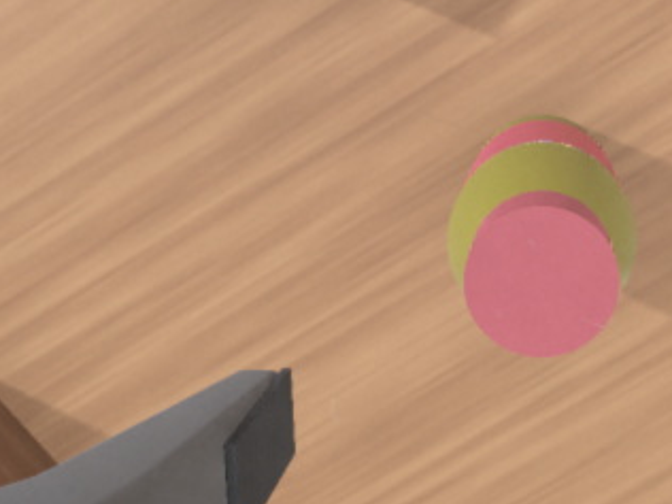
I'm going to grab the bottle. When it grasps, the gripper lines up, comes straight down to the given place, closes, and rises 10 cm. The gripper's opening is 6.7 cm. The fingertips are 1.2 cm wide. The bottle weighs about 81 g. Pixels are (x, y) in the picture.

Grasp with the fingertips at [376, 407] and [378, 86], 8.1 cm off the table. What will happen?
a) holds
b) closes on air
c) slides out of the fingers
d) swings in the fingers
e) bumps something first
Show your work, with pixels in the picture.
Way in: clear.
Between the pads: nothing. They close 1.1 cm to the side of it.
Answer: b
